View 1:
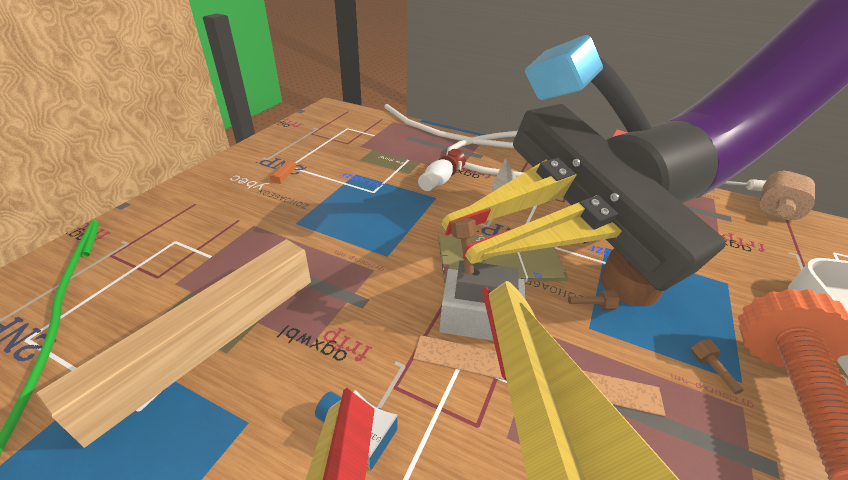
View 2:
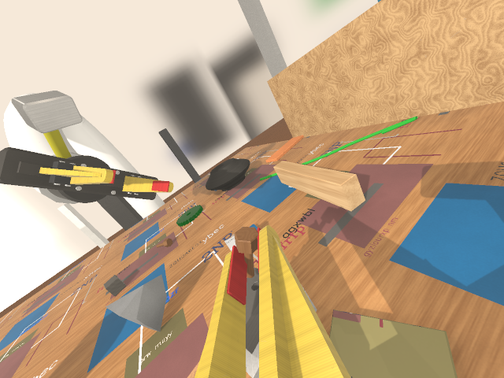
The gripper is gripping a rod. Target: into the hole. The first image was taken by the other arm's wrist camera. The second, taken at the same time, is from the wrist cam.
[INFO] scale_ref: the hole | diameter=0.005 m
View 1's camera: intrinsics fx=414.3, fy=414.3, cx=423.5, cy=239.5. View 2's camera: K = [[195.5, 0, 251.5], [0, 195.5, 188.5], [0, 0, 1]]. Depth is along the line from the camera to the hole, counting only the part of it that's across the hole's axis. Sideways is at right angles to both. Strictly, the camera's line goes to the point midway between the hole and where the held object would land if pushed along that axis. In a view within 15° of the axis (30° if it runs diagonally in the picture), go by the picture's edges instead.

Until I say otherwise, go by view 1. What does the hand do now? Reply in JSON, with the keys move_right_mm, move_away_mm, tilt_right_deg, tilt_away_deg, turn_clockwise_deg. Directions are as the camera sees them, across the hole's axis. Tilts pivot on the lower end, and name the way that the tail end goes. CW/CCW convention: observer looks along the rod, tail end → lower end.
{"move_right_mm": 3.0, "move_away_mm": 4.7, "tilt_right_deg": 15, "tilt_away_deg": -21, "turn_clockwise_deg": 0}
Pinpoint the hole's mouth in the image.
(475, 272)
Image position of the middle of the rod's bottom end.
(469, 272)
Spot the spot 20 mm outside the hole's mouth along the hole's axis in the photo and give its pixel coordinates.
(479, 245)
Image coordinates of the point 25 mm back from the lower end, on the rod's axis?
(463, 229)
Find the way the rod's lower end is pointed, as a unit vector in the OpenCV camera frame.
[0.16, 0.95, 0.27]
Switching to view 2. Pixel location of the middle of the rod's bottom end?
(250, 274)
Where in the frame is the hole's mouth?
(255, 285)
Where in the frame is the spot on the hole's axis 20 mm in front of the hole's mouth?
(236, 261)
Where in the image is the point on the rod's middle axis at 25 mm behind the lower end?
(247, 240)
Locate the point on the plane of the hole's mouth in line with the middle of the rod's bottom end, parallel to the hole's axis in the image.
(253, 278)
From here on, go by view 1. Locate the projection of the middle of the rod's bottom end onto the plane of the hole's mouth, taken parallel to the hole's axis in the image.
(469, 276)
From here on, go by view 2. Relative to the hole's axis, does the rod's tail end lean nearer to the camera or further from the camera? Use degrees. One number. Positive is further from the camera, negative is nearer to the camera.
-15.6
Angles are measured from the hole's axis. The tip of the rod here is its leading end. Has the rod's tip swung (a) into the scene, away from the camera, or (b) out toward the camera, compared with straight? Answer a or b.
a
